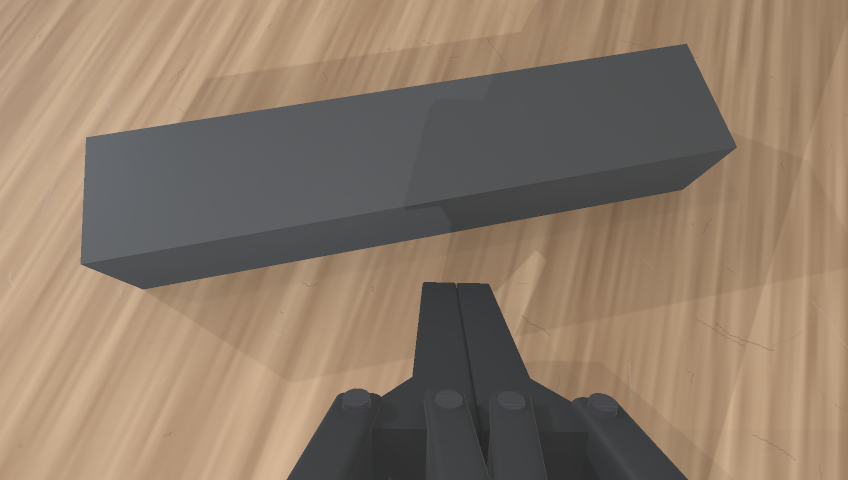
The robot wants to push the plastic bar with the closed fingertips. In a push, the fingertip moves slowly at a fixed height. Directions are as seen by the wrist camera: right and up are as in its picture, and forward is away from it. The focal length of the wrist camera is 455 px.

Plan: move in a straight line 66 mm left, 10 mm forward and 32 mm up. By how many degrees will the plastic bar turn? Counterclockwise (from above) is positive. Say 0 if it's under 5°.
-13

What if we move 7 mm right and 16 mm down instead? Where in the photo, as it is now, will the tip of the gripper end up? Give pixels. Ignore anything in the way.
(479, 364)
